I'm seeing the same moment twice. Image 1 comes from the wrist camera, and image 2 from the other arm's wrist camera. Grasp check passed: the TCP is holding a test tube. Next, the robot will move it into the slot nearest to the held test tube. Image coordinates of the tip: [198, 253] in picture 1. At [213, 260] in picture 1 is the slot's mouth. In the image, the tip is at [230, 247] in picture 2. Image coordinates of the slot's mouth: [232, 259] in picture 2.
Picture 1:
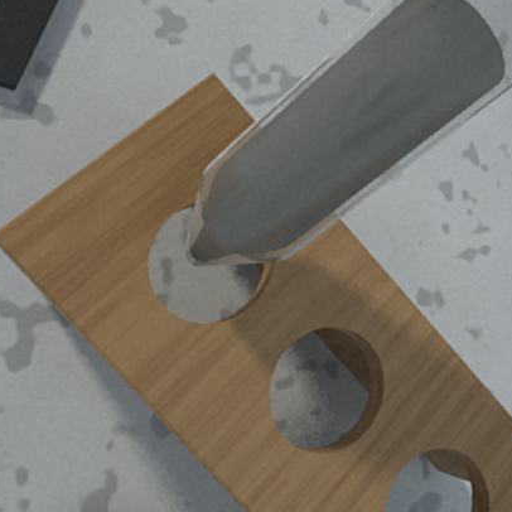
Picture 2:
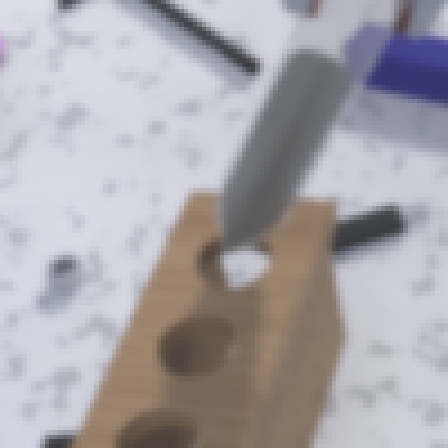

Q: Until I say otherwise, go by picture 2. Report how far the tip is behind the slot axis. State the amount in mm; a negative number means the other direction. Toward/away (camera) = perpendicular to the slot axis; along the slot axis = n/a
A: 2.4

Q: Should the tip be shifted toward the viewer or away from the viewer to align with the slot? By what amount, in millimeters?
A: toward, 2.4 mm

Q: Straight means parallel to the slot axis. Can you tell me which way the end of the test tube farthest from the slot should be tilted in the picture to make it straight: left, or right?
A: Left

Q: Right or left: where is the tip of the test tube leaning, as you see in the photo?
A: left

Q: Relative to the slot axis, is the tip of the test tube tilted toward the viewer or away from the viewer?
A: away
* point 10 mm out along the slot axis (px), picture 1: [228, 255]
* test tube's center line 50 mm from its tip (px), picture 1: [438, 52]
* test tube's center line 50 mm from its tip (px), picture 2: [311, 88]
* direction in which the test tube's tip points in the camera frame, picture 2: [-0.42, 0.55, 0.72]
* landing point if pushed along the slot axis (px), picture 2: [231, 251]
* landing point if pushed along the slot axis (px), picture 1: [196, 254]

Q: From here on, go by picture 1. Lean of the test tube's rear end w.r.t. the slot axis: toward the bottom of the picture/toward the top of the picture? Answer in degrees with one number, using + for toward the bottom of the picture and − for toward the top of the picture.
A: -22

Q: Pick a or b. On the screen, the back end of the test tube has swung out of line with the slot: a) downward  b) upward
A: b

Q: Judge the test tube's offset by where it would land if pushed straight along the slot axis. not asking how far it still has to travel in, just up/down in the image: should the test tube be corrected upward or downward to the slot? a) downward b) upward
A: a
